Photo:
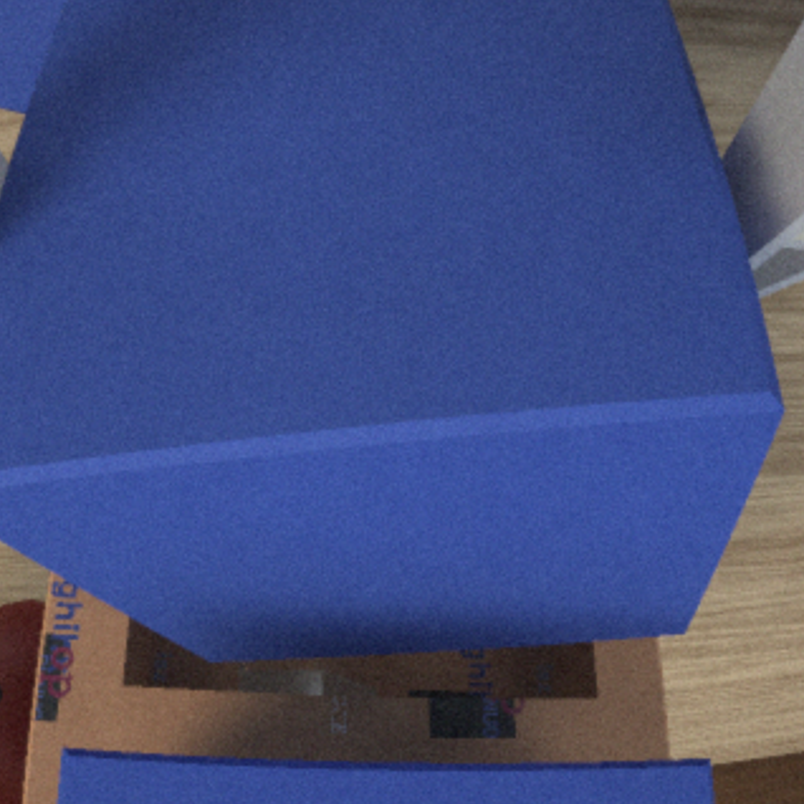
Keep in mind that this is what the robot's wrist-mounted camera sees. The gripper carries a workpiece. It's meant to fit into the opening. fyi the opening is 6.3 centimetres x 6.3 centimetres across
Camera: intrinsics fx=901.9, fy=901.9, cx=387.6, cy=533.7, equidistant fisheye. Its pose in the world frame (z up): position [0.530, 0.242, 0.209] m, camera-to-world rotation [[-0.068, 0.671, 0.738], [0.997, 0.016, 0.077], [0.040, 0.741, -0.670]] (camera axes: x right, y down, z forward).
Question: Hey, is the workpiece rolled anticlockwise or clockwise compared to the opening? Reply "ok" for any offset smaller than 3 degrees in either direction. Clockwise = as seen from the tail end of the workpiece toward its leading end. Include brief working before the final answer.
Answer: Across its leading end, its midline runs from x=230, y=454 to x=650, y=415
Matched to the opening, that would run from x=230, y=454 to x=650, y=415
So it's rolled about 0°
Final answer: ok
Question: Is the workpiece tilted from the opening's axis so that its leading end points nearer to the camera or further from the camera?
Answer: Further
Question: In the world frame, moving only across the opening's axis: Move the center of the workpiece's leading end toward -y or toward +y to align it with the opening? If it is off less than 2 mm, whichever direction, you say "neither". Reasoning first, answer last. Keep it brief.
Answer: Move to the right ≈ -7.6 mm, along [0.09, 0.98, 0.20]
Move further from the camera ≈ -1.4 mm, along [-0.28, 0.22, -0.94]
y: -7.6 × 0.98 + -1.4 × 0.22 = -7.8 mm
Final answer: -y
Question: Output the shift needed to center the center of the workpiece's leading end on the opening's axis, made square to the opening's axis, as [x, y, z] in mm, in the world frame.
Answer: [-0.3, -7.7, -0.2]
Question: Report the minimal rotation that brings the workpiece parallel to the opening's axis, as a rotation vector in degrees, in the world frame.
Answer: [-5, -5, -17]
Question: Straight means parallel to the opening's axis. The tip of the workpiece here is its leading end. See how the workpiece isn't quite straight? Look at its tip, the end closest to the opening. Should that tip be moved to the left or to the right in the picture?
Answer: Left
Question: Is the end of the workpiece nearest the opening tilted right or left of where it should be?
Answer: right
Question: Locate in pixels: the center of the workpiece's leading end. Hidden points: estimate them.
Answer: x=434, y=433
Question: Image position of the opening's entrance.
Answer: x=366, y=481
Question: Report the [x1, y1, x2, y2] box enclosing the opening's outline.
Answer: [122, 302, 598, 698]
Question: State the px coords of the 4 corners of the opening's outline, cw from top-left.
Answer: x=173, y=302, x=557, y=324, x=598, y=698, x=122, y=685
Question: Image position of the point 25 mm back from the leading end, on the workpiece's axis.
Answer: x=397, y=330
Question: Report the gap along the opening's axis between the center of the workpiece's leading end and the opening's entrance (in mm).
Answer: 14.0
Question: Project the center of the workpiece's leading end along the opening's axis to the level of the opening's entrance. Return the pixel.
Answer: x=419, y=484
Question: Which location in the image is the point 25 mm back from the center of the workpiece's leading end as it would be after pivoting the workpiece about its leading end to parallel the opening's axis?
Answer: x=468, y=312
